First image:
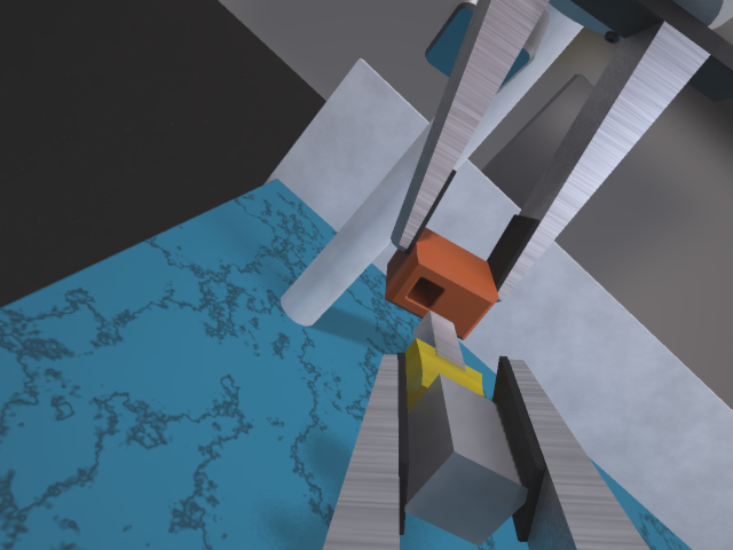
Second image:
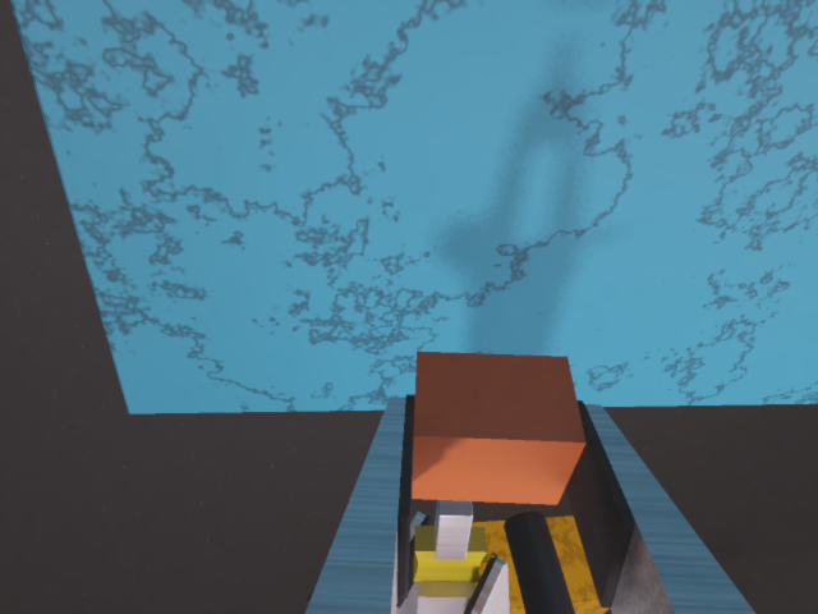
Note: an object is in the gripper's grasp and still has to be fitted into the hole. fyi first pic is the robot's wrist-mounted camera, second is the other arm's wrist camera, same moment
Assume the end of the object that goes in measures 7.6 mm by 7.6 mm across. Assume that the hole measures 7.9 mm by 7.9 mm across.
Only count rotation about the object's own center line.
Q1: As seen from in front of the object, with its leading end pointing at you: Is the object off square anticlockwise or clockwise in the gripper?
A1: anticlockwise
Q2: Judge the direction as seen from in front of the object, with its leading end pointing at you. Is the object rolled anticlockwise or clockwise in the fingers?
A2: anticlockwise
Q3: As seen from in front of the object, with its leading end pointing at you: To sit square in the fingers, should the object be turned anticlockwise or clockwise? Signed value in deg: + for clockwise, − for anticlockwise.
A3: 30
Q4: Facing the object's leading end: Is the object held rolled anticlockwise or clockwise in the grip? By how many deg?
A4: 30 degrees anticlockwise
